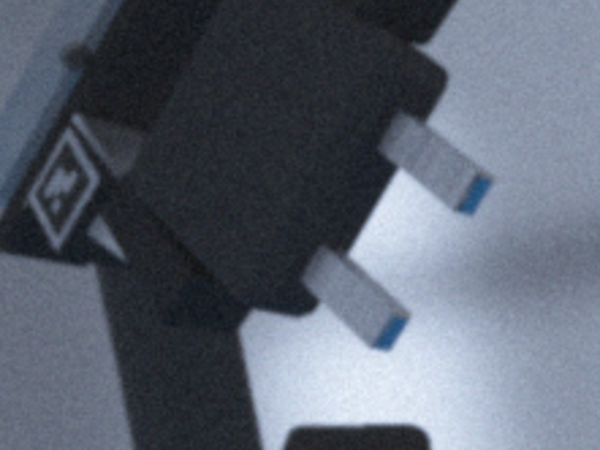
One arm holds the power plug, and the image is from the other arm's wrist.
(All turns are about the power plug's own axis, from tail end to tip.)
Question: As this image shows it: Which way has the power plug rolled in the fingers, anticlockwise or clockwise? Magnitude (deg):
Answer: Clockwise, 3 deg

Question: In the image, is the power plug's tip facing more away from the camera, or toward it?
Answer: Toward
